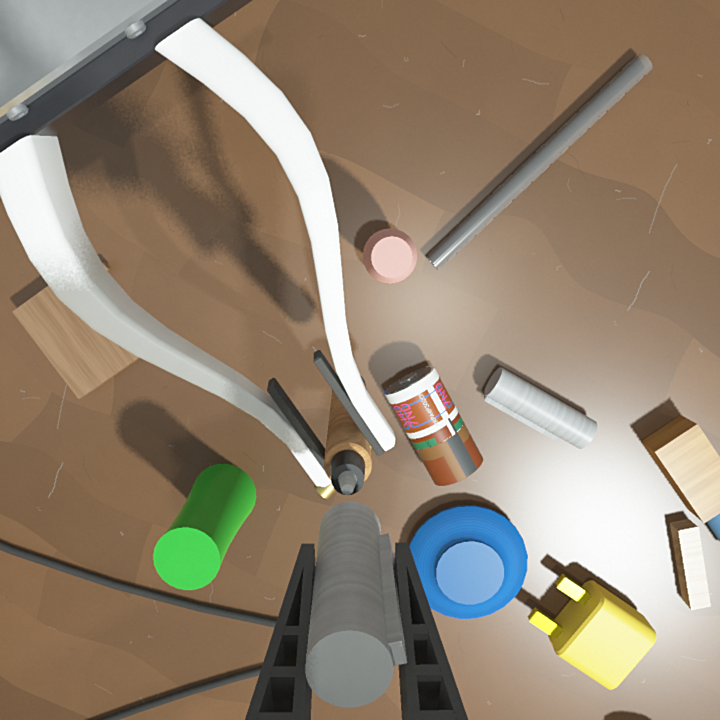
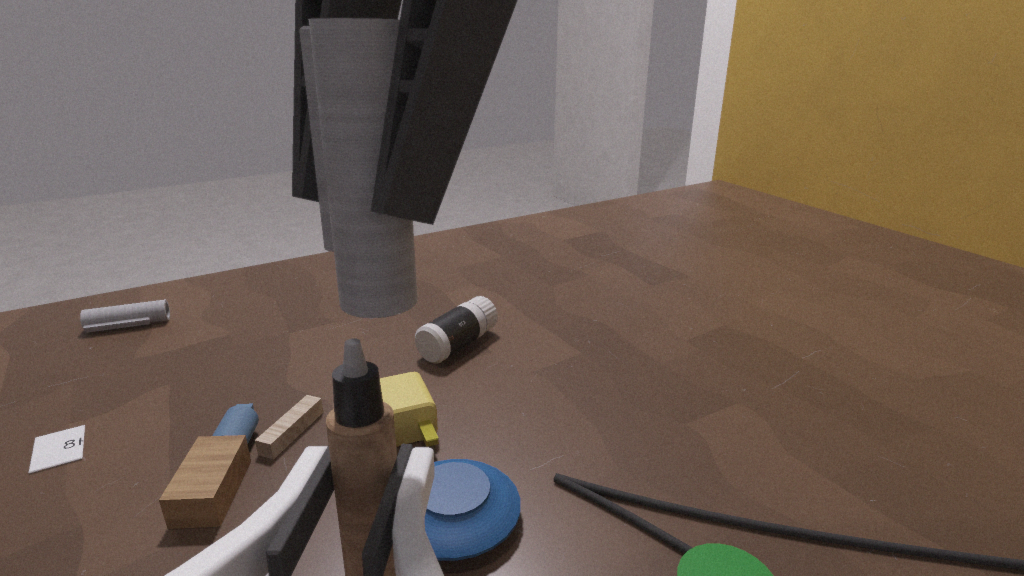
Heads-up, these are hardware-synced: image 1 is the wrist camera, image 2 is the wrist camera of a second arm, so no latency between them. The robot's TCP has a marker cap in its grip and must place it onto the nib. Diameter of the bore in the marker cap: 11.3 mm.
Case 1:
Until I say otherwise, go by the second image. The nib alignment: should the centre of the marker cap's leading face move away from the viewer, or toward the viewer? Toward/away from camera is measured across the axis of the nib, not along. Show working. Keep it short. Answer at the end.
The second image: leading end at (379, 303), nib at (352, 341)
The first image: leading end at (350, 529), nib at (347, 489)
Let g be the gap along the axis, d the offset away from the second image's camera, and s the offset to the right in the second image
s ≈ 5.8 mm
In the second image it looks 7.1 mm out along the axis: 0.9 g + 0.44 d - 0.01 s = 7.1
In the first image it looks 0.9 mm across the axis (right is positive): 0.75 d - 0.67 s = 0.9
Solving: g = 4.8 mm, d = 6.4 mm
So: Toward
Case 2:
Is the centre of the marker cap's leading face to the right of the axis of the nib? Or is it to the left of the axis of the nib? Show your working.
Leading end at (379, 303), nib at (352, 341)
Gap along the axis ≈ 4.9 mm
Pushed straight on, it lands at (381, 325)
Its miss has a component of 30.0 px to the right
Scale that way ≈ 5.2 px/mm
Offset = 30.0 / 5.2 = 5.8 mm
So: Right
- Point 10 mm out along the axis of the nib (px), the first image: (347, 506)
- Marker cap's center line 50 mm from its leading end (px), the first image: (349, 661)
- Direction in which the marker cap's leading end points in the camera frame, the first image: [-0.01, -0.22, 0.98]
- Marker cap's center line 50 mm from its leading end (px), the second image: (356, 33)
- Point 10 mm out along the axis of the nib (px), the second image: (347, 293)
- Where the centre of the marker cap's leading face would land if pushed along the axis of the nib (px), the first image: (350, 520)
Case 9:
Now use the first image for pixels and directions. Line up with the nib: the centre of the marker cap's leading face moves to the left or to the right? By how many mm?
Left, 0.8 mm
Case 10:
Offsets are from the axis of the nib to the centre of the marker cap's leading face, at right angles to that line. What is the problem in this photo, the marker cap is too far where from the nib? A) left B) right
B
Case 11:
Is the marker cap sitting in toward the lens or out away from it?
out
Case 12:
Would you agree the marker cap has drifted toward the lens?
No
